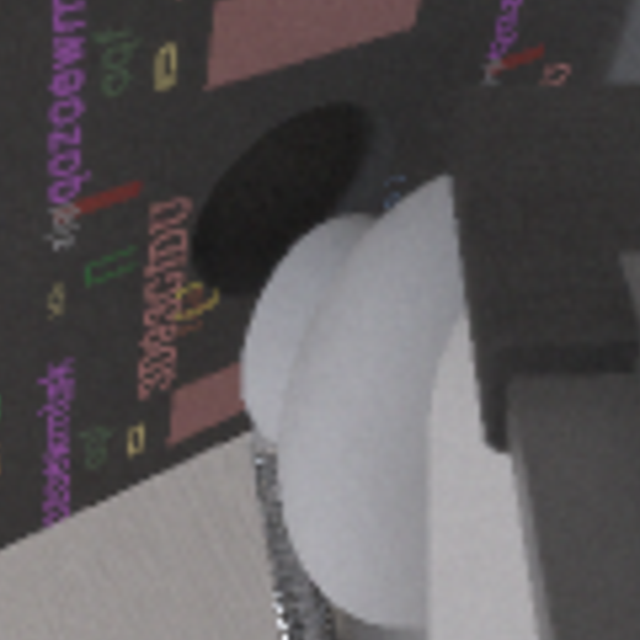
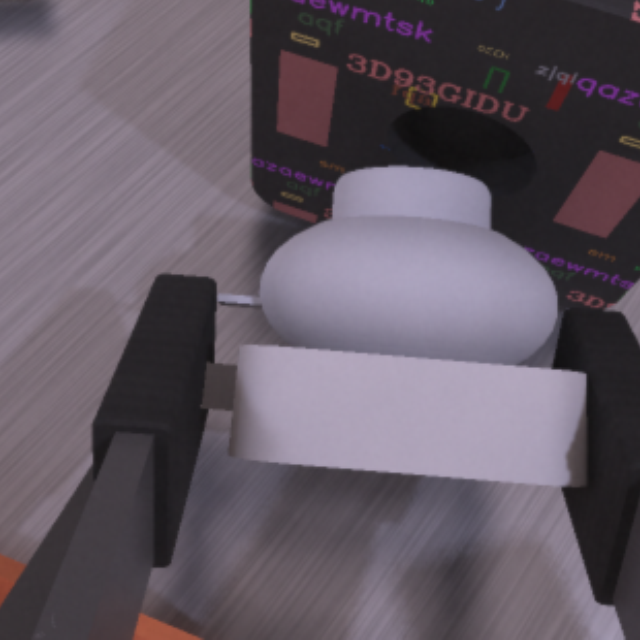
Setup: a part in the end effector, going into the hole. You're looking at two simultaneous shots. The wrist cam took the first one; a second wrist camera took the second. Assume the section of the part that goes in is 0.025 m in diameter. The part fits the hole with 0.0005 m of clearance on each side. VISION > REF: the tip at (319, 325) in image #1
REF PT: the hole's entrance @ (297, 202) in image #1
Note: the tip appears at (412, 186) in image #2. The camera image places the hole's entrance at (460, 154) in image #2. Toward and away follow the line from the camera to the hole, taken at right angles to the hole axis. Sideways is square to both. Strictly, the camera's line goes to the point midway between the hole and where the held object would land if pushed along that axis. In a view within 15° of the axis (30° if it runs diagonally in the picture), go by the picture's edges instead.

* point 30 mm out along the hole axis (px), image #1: (475, 396)
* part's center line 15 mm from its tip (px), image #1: (438, 380)
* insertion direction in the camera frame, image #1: [-0.59, -0.57, 0.56]
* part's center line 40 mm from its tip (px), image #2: (398, 449)
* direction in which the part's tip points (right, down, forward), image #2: [0.08, -0.95, 0.29]
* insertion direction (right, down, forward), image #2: [0.32, -0.80, 0.51]
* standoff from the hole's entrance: 1.14 cm
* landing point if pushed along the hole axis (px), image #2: (430, 130)
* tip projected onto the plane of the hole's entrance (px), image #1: (258, 255)
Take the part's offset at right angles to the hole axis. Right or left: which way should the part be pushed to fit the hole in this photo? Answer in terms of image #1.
It should be pushed to the right.
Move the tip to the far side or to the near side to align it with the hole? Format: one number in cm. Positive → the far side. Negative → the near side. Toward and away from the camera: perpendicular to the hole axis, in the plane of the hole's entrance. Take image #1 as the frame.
-0.27
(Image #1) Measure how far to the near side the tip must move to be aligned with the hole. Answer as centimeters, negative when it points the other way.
0.27
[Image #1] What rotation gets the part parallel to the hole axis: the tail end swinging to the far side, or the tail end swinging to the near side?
far side
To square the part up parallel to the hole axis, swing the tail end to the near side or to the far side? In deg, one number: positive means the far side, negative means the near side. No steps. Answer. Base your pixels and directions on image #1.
3.6
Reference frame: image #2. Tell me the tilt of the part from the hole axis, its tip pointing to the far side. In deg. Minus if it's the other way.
-15.8
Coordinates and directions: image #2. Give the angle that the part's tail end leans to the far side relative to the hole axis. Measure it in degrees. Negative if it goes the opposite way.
15.8
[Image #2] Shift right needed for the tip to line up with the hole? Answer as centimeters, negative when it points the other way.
0.59
